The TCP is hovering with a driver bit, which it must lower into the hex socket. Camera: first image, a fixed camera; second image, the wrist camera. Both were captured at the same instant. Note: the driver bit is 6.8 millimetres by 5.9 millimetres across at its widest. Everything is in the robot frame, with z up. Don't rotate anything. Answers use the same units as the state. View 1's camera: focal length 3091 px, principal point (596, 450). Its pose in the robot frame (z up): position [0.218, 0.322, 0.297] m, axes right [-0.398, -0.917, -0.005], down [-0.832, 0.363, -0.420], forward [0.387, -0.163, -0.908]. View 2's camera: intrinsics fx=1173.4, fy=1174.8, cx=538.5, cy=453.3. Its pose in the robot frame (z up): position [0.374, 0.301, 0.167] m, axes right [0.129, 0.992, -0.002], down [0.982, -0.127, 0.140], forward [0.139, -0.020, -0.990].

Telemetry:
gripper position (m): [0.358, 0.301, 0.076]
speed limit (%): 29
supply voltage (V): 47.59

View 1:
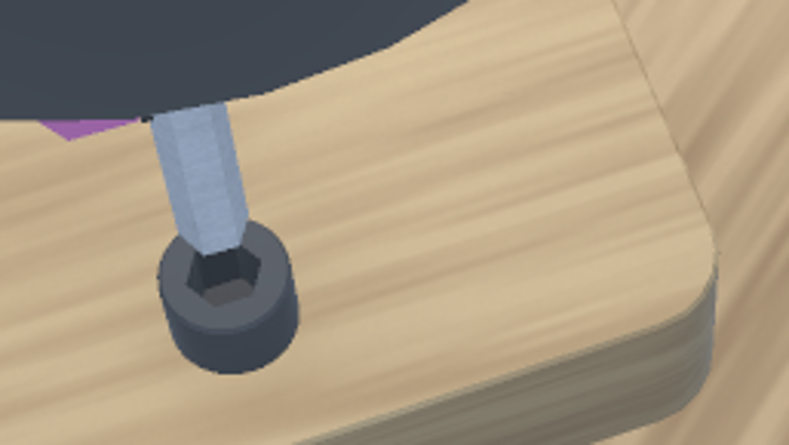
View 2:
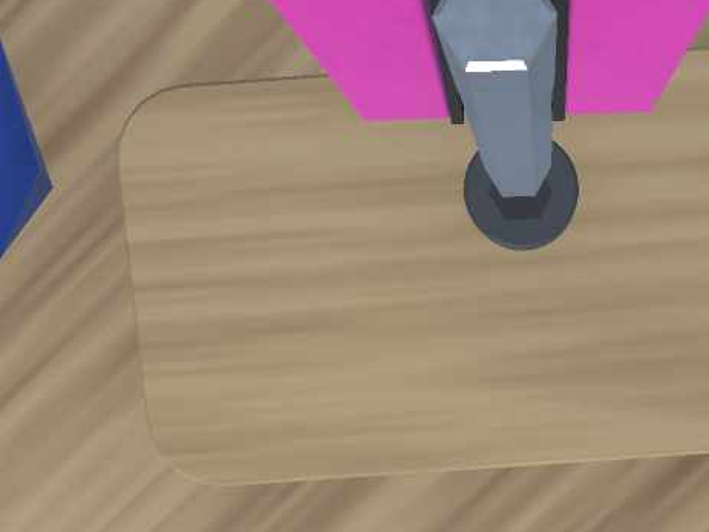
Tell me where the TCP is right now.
[0.358, 0.301, 0.076]
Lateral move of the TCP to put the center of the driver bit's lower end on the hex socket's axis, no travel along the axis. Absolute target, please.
[0.359, 0.301, 0.076]
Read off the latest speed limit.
29%
